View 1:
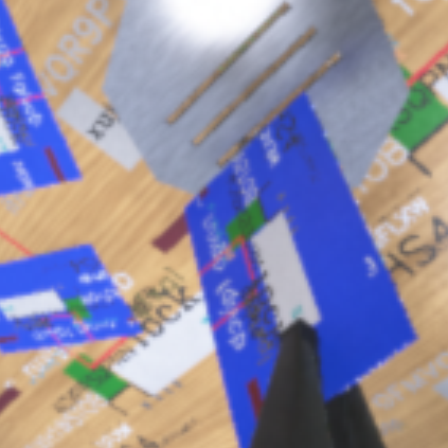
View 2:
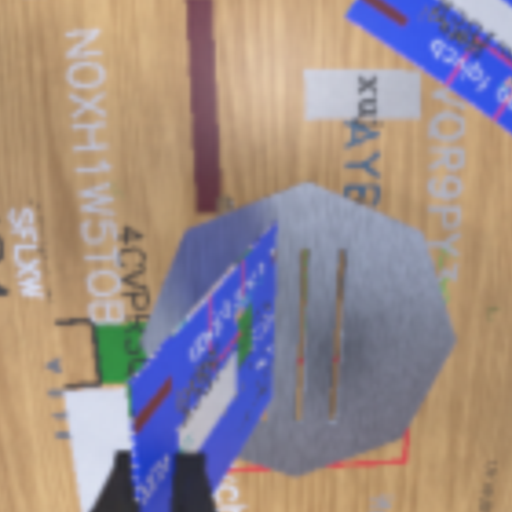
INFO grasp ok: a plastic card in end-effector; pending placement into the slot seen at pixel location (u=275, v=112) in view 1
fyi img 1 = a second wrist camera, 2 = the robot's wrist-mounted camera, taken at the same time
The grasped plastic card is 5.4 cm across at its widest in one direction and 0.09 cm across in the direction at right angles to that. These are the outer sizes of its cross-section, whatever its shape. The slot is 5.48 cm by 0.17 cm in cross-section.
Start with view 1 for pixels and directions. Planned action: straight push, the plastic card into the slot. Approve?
No. Swing the plastic card's back end 22 deg left and 6 deg towards the camera, pivoting on its tip. Move the plastic card 7 mm right and 10 mm towards the camera. Then slide it straight in.

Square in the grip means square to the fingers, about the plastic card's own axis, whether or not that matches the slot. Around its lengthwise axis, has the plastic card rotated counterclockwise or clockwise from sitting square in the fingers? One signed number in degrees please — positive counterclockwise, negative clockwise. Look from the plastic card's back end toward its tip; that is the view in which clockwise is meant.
+1
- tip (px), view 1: [242, 152]
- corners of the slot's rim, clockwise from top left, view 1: [217, 162], [336, 54], [340, 57], [221, 166]
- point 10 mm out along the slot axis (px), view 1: [272, 128]
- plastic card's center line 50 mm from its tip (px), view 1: [283, 281]
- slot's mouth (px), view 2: [266, 340]
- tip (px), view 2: [273, 313]
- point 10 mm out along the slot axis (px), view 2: [268, 354]
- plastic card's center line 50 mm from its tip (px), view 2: [206, 408]
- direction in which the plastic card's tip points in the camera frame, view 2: [0.35, -0.51, 0.78]
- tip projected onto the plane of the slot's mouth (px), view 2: [270, 300]
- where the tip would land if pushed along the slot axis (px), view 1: [246, 134]
